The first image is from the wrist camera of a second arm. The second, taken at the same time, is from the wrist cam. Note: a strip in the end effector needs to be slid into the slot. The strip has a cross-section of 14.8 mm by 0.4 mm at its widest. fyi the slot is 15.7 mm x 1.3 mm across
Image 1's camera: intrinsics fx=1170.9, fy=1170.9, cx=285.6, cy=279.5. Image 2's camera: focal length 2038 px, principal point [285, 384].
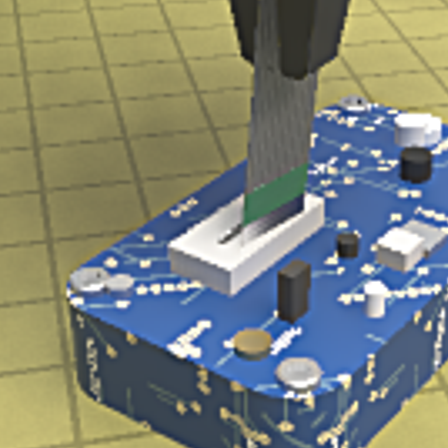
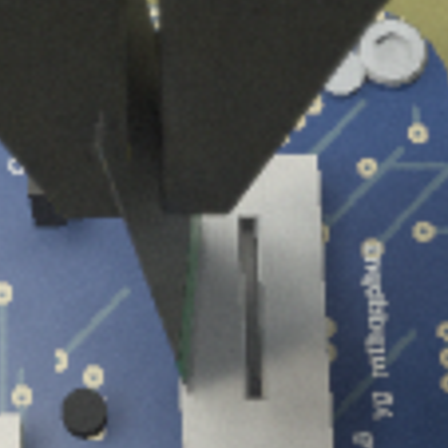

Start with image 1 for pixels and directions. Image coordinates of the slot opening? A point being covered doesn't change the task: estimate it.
[249, 221]
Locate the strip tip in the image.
[272, 228]
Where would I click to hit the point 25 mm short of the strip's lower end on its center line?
[285, 94]
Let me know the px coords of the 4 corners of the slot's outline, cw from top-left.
[217, 241], [273, 200], [280, 203], [223, 243]
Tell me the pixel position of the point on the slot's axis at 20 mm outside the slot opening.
[248, 111]
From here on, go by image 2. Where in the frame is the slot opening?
[252, 305]
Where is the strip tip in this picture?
[197, 308]
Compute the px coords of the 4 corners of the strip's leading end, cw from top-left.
[202, 227], [206, 227], [191, 391], [187, 391]
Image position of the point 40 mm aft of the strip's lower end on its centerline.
[139, 120]
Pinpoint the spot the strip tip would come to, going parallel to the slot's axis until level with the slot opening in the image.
[197, 309]
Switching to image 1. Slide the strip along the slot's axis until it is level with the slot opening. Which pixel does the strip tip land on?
[272, 229]
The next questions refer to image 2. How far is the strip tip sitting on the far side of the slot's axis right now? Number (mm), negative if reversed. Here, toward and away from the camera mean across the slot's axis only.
-0.7
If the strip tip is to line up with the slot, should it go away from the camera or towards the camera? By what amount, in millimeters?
Away, 0.7 mm
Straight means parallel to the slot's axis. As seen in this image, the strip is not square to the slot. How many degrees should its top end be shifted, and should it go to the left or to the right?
6 degrees, to the right
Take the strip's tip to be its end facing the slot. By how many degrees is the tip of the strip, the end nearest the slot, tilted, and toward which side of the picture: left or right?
6° to the right
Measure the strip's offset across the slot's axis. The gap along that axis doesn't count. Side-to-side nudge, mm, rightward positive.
4.5 mm
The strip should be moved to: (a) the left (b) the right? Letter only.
b
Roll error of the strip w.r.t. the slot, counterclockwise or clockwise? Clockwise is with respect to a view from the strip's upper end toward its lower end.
Clockwise
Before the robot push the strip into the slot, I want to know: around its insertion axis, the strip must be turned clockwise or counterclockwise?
Counterclockwise
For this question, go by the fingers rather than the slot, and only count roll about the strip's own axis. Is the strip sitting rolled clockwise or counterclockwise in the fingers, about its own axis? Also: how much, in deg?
Clockwise, 7 degrees
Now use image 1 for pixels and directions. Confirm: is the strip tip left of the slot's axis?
No
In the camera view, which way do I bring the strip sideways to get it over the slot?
To the left
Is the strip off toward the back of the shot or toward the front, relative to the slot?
Toward the front
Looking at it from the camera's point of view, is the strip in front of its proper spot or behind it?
front
